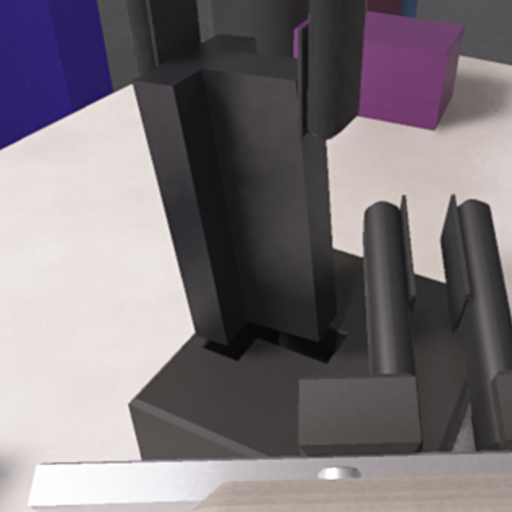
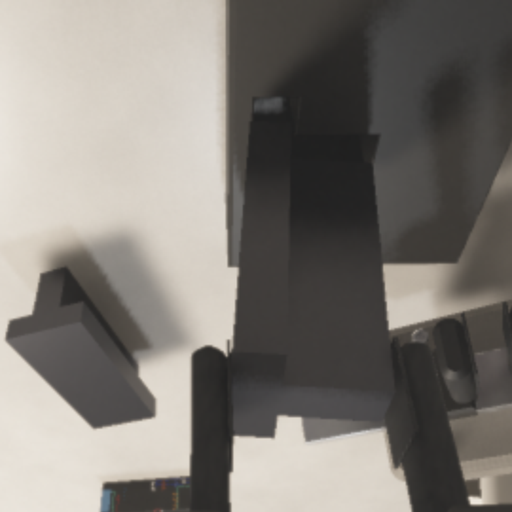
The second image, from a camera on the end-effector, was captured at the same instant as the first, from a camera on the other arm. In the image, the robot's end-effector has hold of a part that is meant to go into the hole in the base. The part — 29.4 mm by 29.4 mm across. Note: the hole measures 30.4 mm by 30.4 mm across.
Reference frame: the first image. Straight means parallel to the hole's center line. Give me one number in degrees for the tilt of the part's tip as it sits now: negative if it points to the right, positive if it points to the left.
-5.3°
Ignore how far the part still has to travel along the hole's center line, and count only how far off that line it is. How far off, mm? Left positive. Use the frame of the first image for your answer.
2.2 mm
